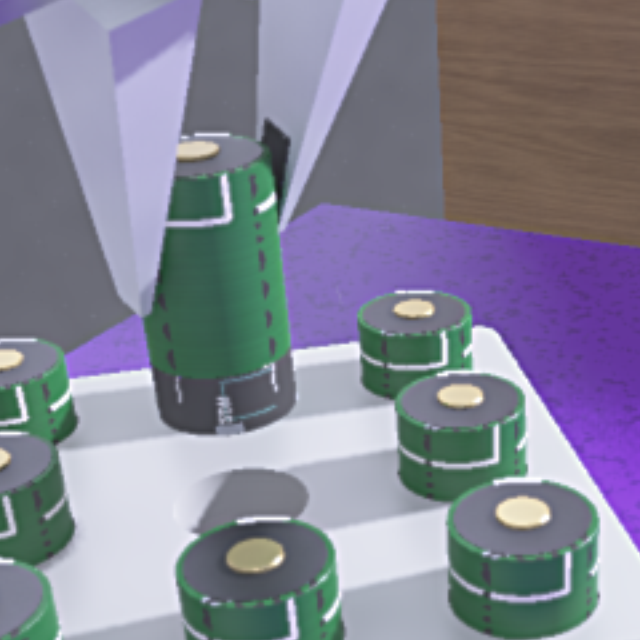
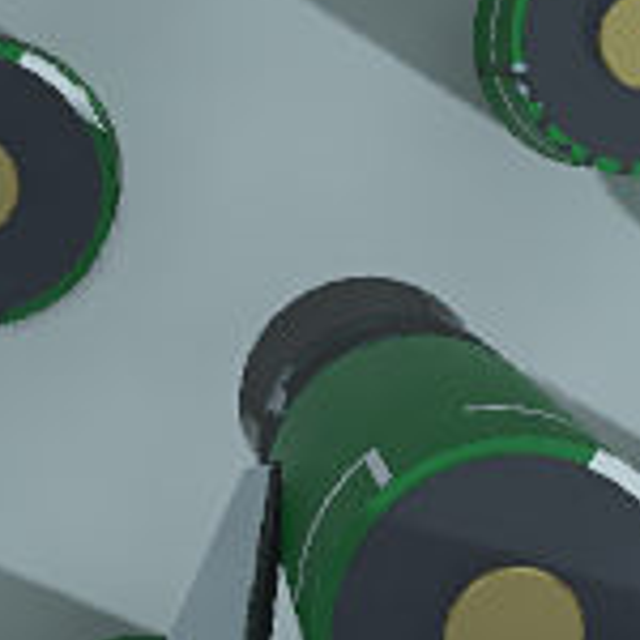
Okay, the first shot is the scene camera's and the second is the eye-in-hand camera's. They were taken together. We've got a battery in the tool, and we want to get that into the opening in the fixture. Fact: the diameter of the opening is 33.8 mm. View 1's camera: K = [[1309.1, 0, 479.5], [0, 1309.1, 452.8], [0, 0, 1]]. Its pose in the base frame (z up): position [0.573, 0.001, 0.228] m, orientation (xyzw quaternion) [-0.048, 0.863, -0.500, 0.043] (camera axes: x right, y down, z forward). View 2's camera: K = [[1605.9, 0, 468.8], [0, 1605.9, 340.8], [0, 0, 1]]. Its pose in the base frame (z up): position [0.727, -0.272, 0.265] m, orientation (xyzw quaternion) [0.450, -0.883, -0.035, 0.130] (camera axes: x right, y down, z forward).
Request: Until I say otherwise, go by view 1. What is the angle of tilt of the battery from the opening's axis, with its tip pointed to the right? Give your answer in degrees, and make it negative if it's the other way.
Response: 0

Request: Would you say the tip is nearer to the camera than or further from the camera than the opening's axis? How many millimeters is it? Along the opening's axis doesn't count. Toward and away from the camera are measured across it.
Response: further, 0.1 mm

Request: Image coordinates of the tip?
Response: (228, 404)

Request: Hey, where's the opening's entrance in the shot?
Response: (241, 502)

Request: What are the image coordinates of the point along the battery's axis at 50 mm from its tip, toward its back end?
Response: (200, 203)

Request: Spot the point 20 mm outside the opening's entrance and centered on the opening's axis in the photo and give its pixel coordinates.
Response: (231, 432)

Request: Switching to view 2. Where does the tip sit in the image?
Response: (397, 450)

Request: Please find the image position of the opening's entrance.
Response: (365, 400)

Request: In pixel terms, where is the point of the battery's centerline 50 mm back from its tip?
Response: (484, 588)

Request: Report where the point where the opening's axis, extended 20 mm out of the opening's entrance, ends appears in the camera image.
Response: (387, 435)

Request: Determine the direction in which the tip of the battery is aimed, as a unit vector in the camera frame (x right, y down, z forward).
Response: [-0.20, -0.18, 0.96]

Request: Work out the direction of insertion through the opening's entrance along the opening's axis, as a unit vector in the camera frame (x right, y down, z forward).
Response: [-0.20, -0.18, 0.96]

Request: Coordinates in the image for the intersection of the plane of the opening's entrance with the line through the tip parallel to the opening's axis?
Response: (366, 400)

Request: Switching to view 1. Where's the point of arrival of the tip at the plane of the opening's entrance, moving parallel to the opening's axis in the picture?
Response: (241, 502)

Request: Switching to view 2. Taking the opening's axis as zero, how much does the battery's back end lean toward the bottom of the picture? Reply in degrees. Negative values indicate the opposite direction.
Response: 0
